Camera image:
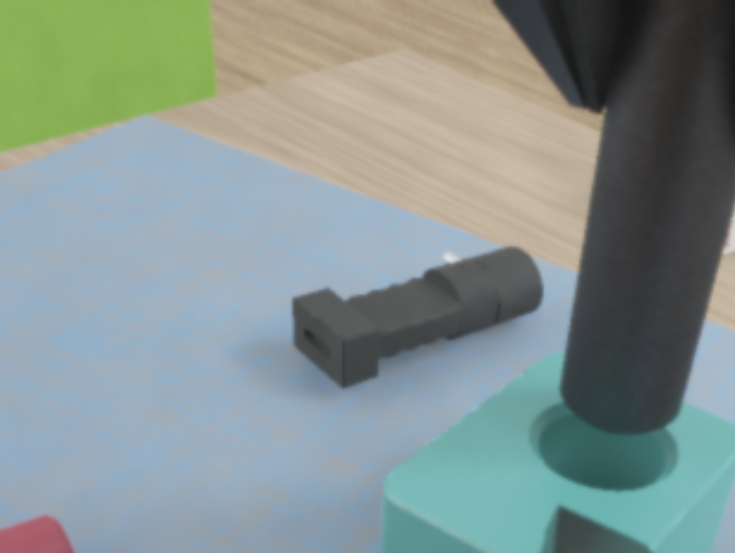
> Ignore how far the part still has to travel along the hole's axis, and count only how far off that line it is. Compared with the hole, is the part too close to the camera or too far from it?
Too far
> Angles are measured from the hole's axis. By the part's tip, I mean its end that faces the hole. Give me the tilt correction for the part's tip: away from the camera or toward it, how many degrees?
Toward the camera, 2°
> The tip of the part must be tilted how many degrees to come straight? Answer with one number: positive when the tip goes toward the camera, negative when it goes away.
+2°
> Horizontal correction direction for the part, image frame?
left
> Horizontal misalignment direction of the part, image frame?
right
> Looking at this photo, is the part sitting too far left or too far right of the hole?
It's sitting too far right.
